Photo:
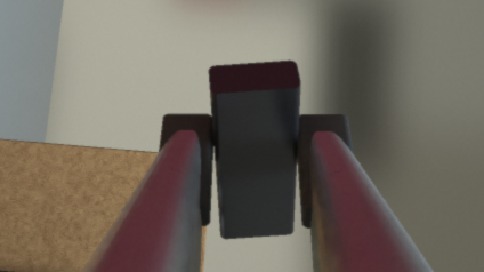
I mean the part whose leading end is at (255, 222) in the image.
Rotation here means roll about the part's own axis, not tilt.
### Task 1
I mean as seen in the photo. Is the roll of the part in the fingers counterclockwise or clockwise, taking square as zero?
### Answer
Counterclockwise
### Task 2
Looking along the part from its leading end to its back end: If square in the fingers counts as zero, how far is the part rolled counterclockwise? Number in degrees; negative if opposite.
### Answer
-5.5
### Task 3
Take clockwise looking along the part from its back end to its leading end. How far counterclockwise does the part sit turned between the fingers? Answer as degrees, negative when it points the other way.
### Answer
5.5
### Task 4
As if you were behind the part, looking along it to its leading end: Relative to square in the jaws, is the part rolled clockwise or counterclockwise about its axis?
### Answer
Counterclockwise
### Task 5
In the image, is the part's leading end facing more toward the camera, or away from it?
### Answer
Away
